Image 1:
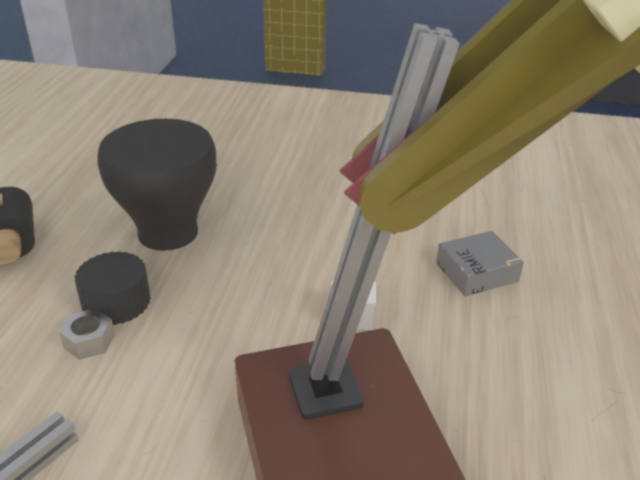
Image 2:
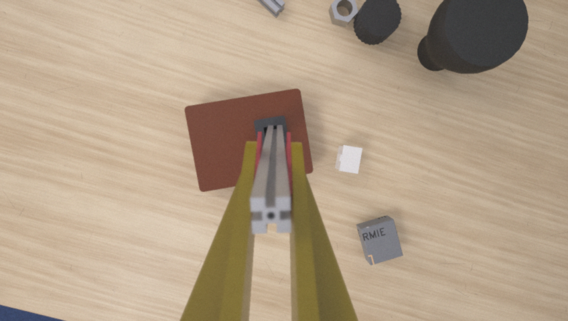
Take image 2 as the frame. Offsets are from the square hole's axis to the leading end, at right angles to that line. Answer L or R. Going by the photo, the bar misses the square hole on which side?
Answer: R

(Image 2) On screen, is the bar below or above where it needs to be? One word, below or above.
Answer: above

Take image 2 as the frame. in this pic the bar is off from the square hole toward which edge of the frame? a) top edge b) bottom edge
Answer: a

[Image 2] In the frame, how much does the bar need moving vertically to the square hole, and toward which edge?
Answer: 1 mm, toward the bottom edge

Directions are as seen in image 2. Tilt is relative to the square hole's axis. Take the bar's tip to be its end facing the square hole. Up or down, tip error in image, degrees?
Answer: Up 12°

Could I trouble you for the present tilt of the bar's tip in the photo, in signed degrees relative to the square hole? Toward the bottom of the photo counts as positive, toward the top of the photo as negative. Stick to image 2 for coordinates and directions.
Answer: -12°

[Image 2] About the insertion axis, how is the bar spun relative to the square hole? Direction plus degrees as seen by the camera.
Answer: CW 8°

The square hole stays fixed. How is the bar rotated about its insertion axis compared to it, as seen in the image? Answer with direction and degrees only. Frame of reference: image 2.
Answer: clockwise 8 degrees

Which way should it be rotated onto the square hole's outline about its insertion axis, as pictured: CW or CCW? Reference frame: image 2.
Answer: CCW
